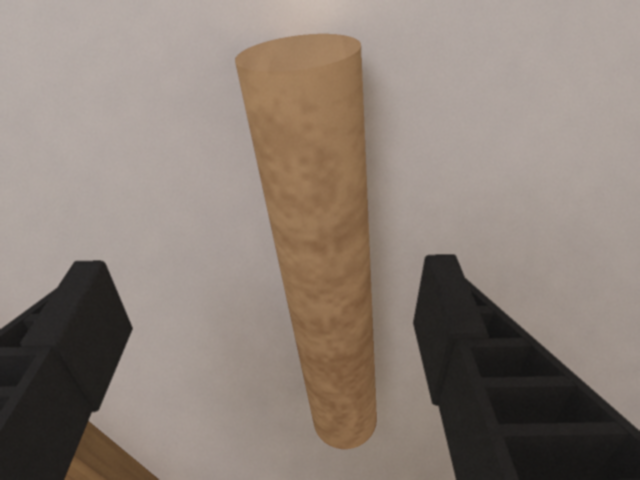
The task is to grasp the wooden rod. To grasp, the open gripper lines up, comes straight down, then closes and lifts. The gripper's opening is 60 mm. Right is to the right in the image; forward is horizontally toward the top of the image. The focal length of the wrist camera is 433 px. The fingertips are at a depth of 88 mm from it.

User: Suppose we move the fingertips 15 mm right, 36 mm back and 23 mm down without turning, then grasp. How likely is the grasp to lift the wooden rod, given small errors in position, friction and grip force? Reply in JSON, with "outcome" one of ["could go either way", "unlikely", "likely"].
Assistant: {"outcome": "unlikely"}

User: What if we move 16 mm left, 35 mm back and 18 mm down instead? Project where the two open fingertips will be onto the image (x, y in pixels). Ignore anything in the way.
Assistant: [121, 338] and [332, 334]

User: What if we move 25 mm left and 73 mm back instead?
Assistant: [105, 465] and [302, 461]
